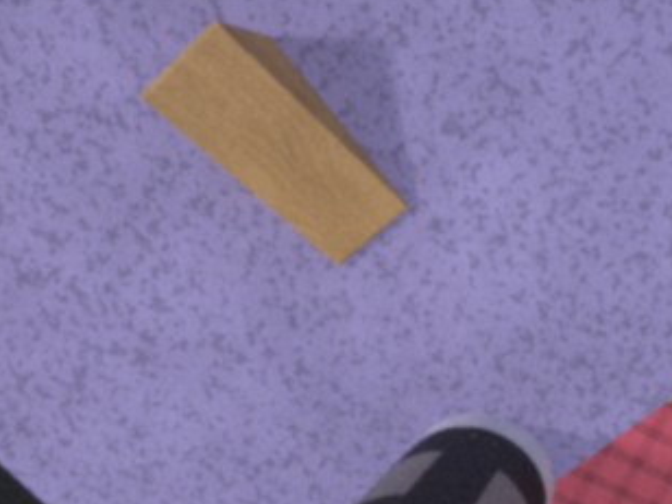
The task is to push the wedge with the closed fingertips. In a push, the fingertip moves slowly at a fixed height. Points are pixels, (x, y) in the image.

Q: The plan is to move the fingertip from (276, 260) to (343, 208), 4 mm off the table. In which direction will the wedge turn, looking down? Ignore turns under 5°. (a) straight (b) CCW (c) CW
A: b
